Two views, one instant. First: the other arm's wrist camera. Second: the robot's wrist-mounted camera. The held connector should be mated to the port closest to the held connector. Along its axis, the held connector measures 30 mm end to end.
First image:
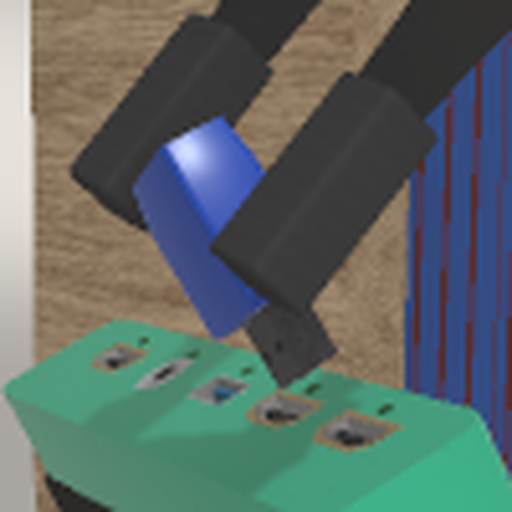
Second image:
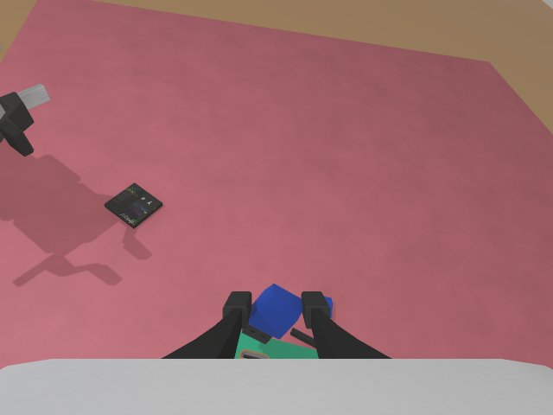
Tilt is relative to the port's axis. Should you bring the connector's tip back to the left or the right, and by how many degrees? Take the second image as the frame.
The right, 18°
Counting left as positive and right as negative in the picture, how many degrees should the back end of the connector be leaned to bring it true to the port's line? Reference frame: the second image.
18°
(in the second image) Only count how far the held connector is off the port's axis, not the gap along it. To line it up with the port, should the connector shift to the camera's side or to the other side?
the camera's side
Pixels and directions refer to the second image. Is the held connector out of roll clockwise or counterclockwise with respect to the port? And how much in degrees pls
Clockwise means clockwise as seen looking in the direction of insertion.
Counterclockwise, 3°
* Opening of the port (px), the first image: (351, 432)
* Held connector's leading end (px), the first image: (306, 373)
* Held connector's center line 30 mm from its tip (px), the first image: (175, 152)
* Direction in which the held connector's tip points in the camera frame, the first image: [0.51, 0.86, 0.07]
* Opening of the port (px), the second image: (255, 356)
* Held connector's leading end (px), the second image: (253, 335)
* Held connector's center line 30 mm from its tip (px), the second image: (287, 297)
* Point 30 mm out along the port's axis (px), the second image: (270, 311)
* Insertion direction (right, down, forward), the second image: [-0.28, 0.88, 0.38]
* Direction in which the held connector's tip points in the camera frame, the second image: [-0.56, 0.74, 0.37]
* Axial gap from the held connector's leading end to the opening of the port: 10.4 mm
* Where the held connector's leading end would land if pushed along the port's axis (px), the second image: (248, 350)
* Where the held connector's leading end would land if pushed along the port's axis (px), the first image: (344, 448)
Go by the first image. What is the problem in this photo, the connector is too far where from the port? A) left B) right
A
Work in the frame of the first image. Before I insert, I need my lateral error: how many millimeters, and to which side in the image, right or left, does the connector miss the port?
1.7 mm, left
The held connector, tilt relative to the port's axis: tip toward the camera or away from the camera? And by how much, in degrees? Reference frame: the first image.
Toward, 18°
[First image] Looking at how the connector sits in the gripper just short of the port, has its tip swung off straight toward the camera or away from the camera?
Its tip has swung 18° toward the camera.
